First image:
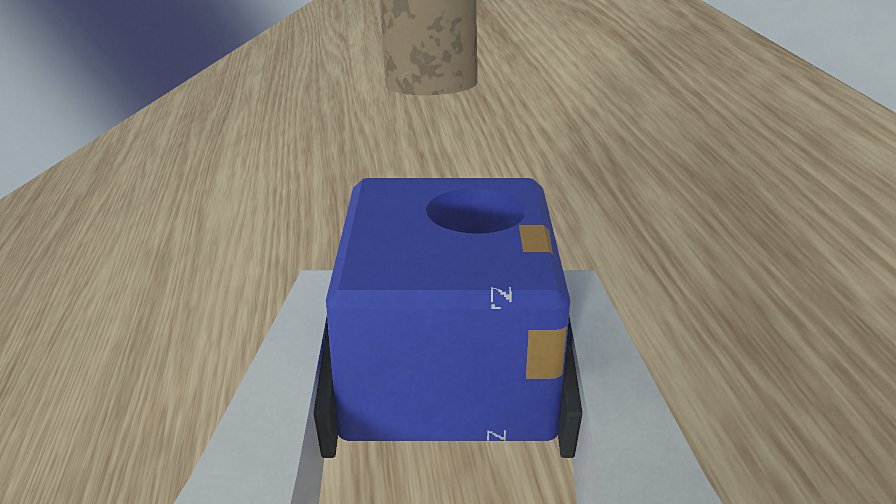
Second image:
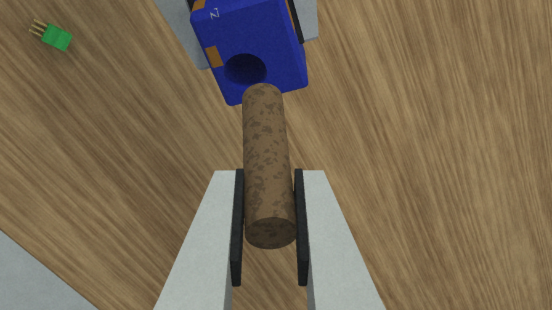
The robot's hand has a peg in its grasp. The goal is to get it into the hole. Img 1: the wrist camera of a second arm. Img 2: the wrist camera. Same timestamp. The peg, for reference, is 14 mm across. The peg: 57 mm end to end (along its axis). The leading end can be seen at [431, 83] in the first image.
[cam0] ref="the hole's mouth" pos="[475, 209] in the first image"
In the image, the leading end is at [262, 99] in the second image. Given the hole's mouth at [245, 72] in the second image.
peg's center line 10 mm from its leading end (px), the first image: [428, 15]
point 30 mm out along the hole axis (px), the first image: [479, 27]
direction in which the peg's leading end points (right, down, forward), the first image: [0.03, 0.90, 0.43]
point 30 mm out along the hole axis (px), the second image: [242, 119]
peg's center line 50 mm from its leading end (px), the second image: [269, 212]
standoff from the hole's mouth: 21.7 mm
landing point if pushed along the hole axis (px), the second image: [262, 66]
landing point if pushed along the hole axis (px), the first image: [432, 210]

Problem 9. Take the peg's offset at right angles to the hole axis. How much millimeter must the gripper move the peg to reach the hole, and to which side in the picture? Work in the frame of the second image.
6.6 mm to the left

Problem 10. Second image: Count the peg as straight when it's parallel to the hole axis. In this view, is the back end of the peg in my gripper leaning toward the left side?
No

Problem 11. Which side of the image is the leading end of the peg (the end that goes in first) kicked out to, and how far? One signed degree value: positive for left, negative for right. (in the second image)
3°

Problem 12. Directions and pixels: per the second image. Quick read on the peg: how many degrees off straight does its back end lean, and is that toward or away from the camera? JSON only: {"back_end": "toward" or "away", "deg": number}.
{"back_end": "away", "deg": 3}

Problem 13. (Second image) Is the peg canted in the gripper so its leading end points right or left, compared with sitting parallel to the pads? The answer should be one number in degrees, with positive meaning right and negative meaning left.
-3

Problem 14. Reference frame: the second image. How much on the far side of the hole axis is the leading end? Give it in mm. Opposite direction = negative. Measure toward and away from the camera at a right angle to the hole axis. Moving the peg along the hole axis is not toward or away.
-2.9

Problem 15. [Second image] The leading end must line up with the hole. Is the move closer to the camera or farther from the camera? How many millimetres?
farther, 2.9 mm
